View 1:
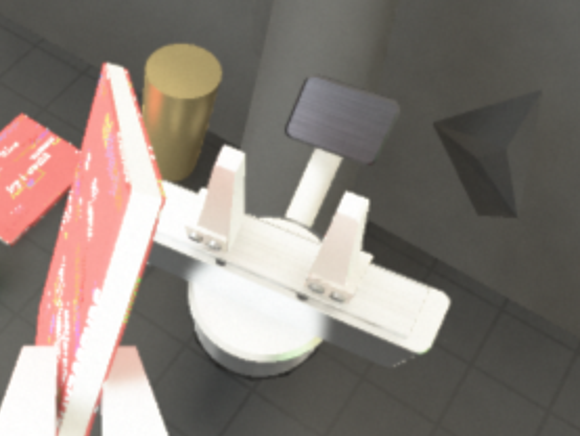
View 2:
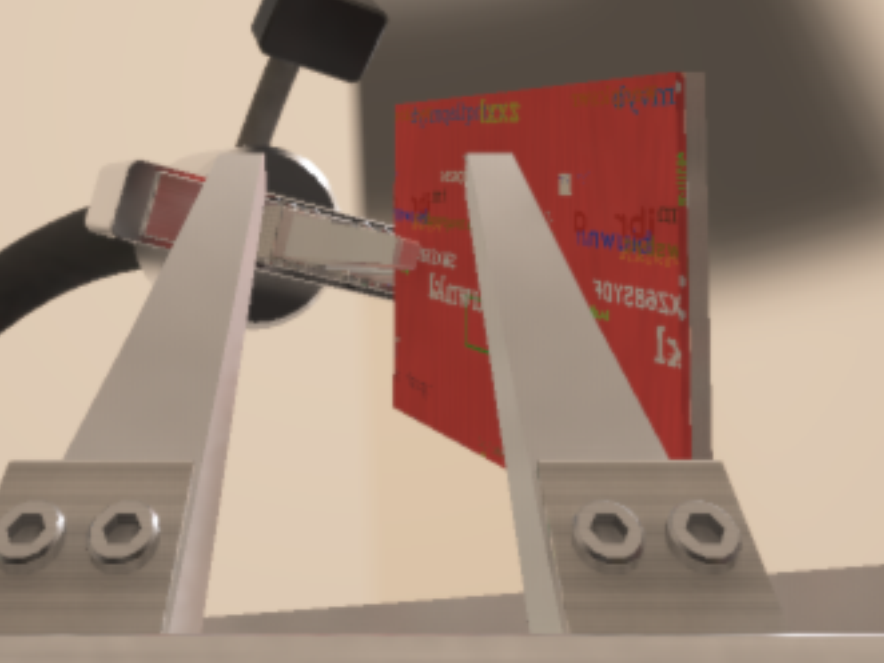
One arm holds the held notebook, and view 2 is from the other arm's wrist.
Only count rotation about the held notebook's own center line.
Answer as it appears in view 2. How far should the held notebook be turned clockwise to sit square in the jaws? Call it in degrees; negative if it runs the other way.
14.4
